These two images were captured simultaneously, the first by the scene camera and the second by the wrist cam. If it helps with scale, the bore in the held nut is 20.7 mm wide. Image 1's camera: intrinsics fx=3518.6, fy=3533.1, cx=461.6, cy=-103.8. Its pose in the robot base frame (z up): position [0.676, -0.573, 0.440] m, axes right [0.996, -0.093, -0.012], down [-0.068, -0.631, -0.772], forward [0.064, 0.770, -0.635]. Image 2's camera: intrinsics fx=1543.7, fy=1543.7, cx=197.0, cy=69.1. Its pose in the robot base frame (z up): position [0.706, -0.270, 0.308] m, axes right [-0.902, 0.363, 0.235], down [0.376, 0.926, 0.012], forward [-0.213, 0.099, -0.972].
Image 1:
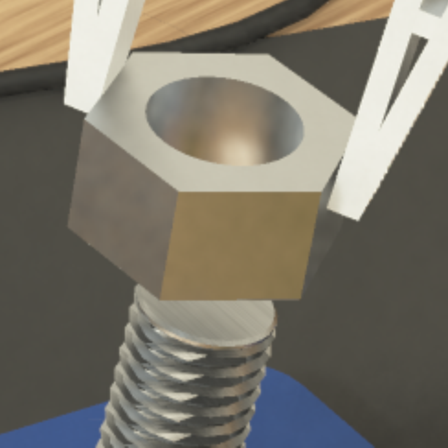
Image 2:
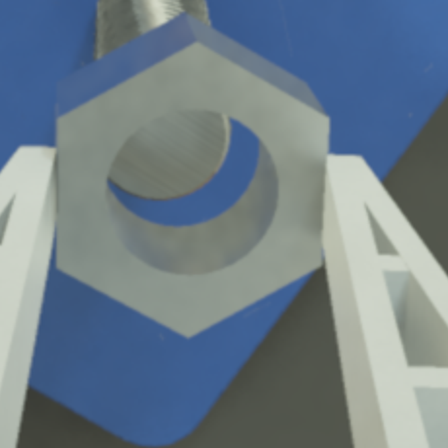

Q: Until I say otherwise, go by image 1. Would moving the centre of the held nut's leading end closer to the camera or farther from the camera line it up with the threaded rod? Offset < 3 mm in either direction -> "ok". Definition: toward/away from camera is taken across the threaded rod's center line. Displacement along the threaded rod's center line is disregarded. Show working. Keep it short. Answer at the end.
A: Image 1: leading end at (205, 228), threaded rod at (208, 300)
Image 2: leading end at (180, 151), threaded rod at (159, 137)
Let g be the gap along the axis, d the offset away from image 1's camera, and s the offset to the right in image 1
s ≈ -2.7 mm
In image 1 it looks 8.9 mm out along the axis: 0.84 g + 0.54 d = 8.9
In image 2 it looks 2.0 mm out along the axis: 0.34 g + 0.94 d + 0.09 s = 2.0
Solving: g = 11.8 mm, d = -1.9 mm
So: ok
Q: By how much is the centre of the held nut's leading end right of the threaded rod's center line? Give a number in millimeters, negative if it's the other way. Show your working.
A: Leading end at (205, 228), threaded rod at (208, 300)
Gap along the axis ≈ 11.9 mm
Pushed straight on, it lands at (186, 303)
Its miss has a component of 20.1 px left
Scale that way ≈ 7.52 px/mm
Offset = 20.1 / 7.52 = 2.7 mm
So: -2.7
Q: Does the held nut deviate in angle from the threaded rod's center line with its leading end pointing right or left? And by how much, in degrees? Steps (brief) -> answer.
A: Leading end at (205, 228)
10 mm back along its center line: (217, 165)
If it were straight, that would be at (222, 164)
The difference has a component of 4.6 px left
At about 7.7 px/mm, that's 4.6 / 7.7 = 0.6 mm
Its tail end leans asin(0.6 / 10) = 3° that way, so its leading end points right
So: 3 degrees right
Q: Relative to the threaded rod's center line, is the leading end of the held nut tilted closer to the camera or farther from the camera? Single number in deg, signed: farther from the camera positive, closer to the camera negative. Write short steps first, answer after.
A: Leading end at (205, 228)
10 mm back along its center line: (217, 165)
If it were straight, that would be at (222, 164)
The difference has a component of 1.9 px closer to the camera
At about 3.91 px/mm, that's 1.9 / 3.91 = 0.5 mm
Its tail end leans asin(0.5 / 10) = 3° that way, so its leading end points farther from the camera
So: +3
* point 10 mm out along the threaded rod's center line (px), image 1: (224, 238)
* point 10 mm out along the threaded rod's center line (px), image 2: (161, 163)
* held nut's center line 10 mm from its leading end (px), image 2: (187, 175)
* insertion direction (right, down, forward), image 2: [-0.05, -0.30, 0.95]
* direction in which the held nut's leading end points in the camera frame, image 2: [-0.10, -0.25, 0.96]
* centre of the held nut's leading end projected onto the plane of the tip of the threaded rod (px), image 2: (176, 120)
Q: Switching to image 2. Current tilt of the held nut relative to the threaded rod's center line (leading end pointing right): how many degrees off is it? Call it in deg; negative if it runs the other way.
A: -3
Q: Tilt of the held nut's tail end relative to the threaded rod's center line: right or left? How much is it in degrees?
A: 3 degrees right
